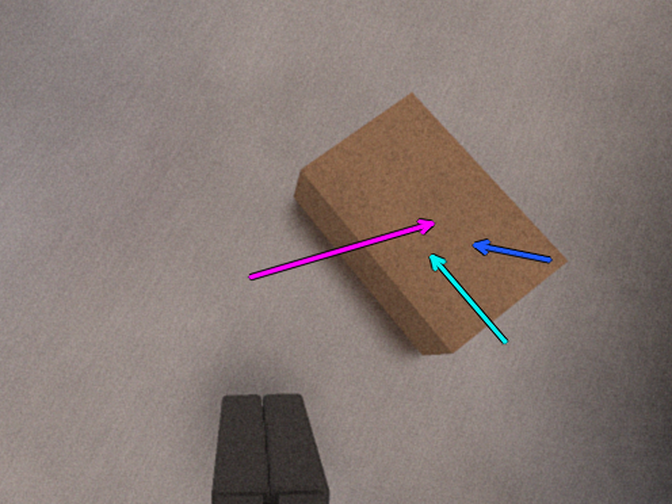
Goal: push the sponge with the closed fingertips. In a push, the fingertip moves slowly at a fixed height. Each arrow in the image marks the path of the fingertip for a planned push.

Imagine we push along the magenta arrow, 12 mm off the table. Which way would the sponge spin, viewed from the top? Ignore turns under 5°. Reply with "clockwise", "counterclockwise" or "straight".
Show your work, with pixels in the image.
The push goes from (251, 277) to (431, 223).
In the image, it goes mostly right.
The center of mass is at (417, 225).
The push's line passes through the center of mass.
Pushing right, through the center of mass, slides it with almost no turn.
Answer: straight
